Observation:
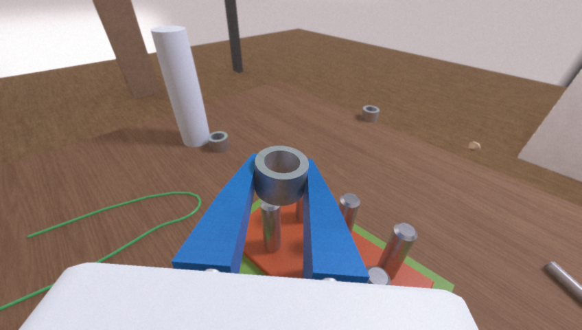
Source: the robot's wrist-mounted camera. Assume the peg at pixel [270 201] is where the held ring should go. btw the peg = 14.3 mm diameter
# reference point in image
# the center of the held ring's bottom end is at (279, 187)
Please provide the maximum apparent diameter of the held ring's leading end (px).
49 px

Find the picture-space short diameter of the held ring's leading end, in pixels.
34 px

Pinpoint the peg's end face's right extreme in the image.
(277, 201)

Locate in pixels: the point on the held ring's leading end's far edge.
(278, 171)

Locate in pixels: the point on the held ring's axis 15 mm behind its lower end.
(281, 166)

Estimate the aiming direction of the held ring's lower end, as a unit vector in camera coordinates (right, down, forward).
[-0.10, 0.77, 0.63]

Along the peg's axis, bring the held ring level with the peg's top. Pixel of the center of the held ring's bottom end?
(280, 227)

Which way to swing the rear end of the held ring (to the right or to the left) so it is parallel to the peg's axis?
Left

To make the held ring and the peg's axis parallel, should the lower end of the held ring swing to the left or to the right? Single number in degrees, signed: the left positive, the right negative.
-4

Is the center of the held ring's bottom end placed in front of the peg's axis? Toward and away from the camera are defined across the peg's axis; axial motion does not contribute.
Yes

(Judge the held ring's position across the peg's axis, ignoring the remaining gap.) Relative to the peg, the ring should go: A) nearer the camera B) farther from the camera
B

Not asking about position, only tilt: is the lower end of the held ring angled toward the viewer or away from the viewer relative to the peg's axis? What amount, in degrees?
Away, 1°

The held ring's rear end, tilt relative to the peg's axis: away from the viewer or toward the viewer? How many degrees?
Toward, 1°
